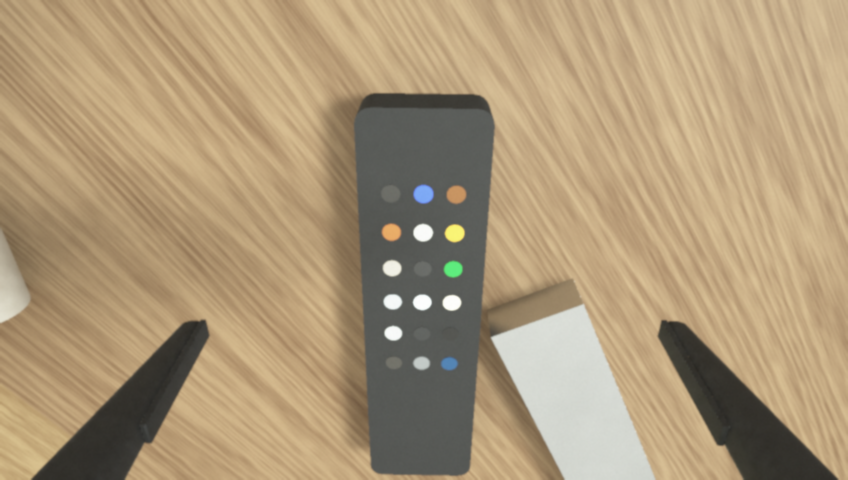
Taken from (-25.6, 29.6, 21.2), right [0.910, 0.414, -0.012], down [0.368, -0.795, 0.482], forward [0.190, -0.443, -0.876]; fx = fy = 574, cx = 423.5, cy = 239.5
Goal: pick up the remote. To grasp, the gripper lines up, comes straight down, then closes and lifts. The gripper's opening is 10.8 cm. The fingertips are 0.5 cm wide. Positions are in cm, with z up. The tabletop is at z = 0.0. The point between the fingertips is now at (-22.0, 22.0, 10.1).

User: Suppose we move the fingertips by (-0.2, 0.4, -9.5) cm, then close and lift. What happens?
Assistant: It's held firmly, and lifts cleanly.

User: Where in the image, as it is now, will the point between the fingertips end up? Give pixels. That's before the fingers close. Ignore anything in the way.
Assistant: (431, 164)
